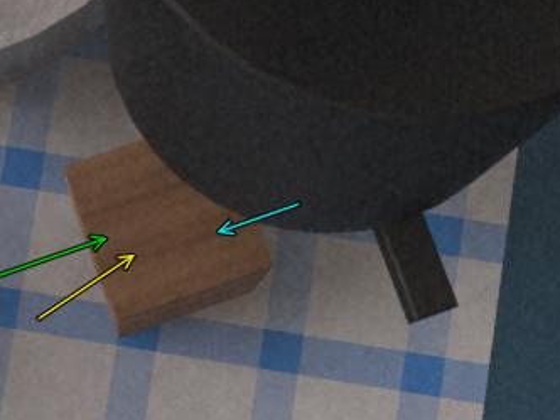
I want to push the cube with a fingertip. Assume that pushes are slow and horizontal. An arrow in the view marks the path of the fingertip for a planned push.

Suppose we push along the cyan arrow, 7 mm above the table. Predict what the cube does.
It slides along with almost no turn.
